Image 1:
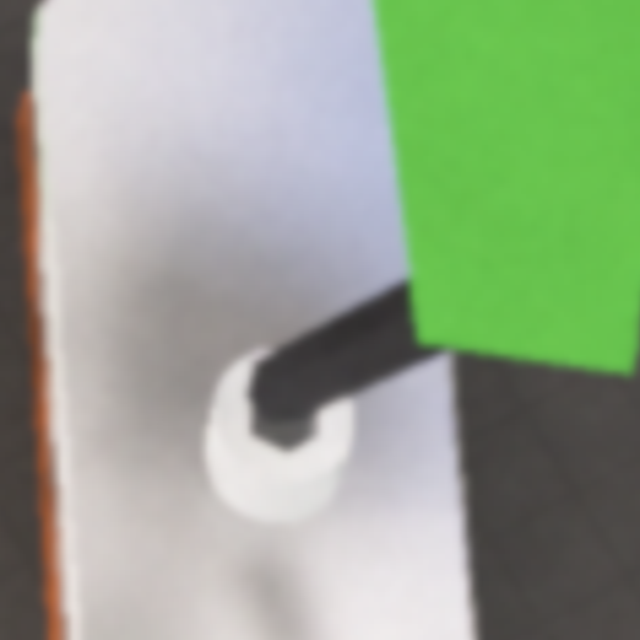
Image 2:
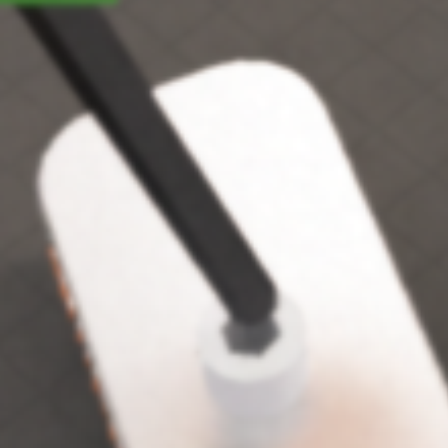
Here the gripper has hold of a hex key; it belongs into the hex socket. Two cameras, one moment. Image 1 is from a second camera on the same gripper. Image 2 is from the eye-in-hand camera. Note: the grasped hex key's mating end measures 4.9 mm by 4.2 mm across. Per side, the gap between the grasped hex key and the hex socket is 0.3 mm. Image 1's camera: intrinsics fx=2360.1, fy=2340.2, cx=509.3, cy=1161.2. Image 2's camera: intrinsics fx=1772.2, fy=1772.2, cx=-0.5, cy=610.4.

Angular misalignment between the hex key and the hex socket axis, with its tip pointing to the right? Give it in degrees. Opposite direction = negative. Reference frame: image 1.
-19
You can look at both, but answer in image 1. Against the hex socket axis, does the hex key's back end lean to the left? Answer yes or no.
No
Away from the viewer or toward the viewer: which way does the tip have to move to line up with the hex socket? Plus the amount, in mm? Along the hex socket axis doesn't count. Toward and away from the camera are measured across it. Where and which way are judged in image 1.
0 mm
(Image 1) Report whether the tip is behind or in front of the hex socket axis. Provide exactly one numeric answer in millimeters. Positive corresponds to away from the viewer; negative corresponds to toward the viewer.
0
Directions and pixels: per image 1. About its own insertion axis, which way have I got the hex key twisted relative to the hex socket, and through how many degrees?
Clockwise, through 15 degrees.
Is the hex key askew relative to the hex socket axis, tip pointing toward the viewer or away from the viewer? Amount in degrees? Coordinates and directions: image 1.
Away, 10°
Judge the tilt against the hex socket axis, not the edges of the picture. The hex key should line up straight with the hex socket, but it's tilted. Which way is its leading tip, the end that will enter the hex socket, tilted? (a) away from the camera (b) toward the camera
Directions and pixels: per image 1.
a
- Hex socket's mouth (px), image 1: (284, 415)
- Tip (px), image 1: (276, 391)
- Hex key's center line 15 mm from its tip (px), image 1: (368, 344)
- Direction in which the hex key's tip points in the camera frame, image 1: [-0.46, -0.10, 0.88]
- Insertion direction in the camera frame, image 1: [-0.19, 0.13, 0.97]
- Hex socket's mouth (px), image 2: (250, 331)
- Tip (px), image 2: (257, 306)
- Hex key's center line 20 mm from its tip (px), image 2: (153, 150)
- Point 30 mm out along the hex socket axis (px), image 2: (220, 115)
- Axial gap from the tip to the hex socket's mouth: 4 mm
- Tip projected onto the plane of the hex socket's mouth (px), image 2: (260, 328)
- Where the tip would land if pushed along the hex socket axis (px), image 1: (271, 415)
